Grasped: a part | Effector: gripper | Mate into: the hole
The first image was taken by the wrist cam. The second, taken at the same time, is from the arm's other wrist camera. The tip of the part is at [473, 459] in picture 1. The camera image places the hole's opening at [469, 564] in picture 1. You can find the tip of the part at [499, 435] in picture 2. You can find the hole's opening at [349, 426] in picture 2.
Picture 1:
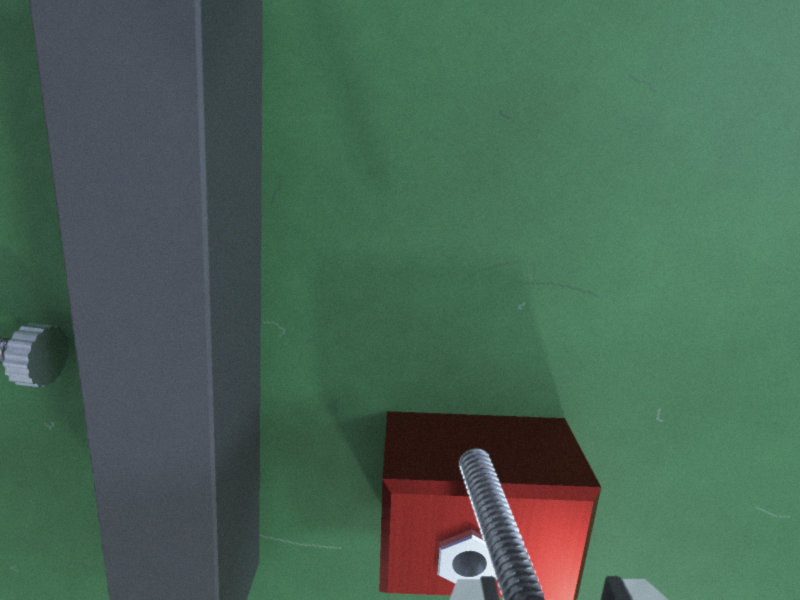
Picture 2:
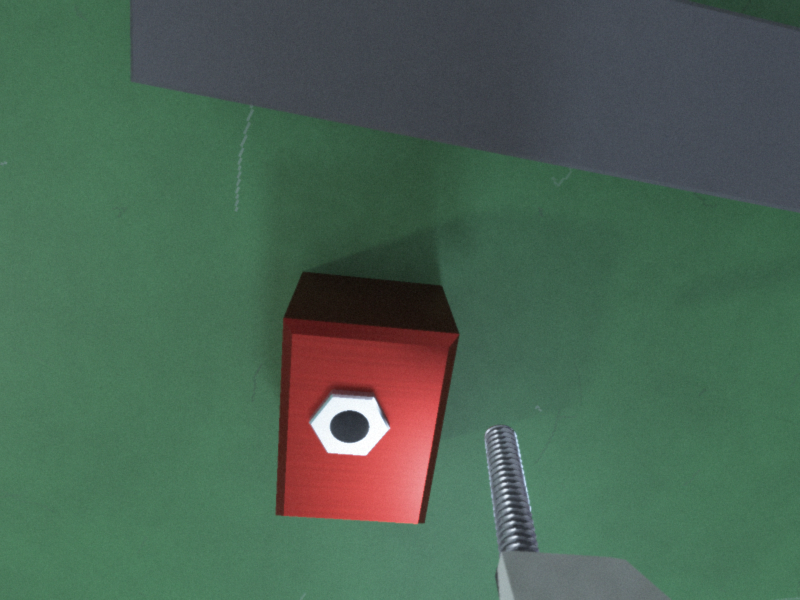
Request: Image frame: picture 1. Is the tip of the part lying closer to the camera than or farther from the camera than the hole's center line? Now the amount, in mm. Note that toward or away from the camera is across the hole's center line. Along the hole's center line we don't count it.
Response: 27.8 mm closer

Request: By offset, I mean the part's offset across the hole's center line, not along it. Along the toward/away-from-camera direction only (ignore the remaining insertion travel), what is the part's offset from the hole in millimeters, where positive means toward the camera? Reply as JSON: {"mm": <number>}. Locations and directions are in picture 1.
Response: {"mm": 27.8}

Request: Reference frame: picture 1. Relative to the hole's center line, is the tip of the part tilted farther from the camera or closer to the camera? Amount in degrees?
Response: 7° closer

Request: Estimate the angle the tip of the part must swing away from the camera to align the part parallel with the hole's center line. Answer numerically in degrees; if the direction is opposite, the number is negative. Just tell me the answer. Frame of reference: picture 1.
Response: 7

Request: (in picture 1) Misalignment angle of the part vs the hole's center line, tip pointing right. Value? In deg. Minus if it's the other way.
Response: -7

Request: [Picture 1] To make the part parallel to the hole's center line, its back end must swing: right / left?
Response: Left

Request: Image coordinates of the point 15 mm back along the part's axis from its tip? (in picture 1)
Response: [497, 524]

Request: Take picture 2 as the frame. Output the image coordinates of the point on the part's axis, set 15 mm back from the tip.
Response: [510, 502]

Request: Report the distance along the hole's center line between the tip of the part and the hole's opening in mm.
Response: 1.5 mm

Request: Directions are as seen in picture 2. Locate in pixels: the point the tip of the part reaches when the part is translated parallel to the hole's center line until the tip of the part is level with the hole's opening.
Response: [498, 430]

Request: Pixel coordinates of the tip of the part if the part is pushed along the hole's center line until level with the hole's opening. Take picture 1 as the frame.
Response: [472, 454]

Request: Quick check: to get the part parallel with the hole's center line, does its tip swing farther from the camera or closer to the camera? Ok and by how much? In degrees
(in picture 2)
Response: 7° farther
